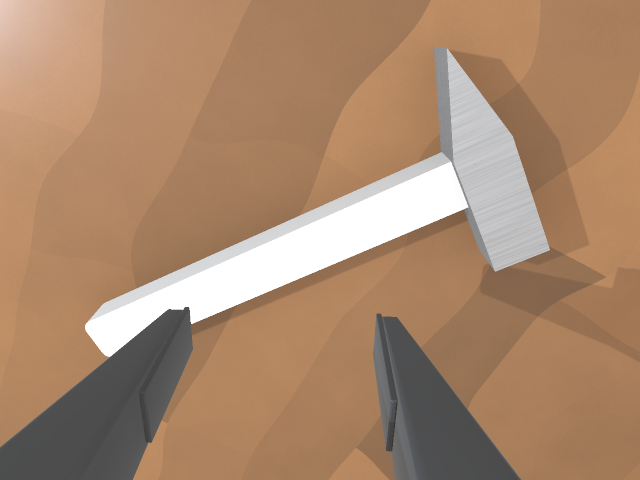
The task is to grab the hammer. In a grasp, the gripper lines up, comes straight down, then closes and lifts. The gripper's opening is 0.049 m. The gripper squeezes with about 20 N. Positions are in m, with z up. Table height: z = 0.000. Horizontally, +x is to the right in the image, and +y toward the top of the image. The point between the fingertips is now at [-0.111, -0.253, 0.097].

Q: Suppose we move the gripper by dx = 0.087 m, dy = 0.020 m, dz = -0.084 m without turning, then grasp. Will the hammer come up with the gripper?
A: No.
